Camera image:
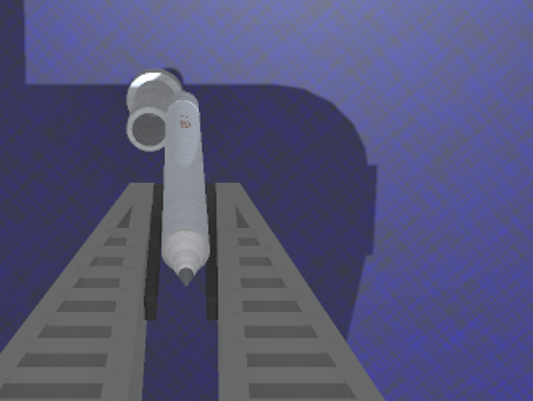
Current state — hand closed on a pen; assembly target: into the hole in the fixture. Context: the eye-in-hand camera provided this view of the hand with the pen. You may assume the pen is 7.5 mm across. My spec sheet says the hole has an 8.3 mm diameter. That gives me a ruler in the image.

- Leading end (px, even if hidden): (182, 106)
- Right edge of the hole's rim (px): (166, 132)
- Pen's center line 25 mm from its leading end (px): (183, 135)
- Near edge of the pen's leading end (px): (184, 94)
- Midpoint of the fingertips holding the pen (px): (185, 192)
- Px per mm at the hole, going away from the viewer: 4.0
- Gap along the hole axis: 2 mm
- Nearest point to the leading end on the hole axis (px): (148, 132)
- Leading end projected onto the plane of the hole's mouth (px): (182, 103)
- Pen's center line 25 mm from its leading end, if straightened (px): (179, 135)
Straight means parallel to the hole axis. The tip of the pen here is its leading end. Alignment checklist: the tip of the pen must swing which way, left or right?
right
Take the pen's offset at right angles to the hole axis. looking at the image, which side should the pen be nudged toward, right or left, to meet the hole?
left
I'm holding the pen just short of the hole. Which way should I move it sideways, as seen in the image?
Left.
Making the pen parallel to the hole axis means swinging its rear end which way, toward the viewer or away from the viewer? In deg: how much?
0°
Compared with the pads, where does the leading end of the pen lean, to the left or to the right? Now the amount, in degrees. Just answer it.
1° left
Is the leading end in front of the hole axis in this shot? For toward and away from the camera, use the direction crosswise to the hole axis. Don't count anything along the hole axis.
Yes
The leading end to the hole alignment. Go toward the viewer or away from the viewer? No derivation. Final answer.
Away
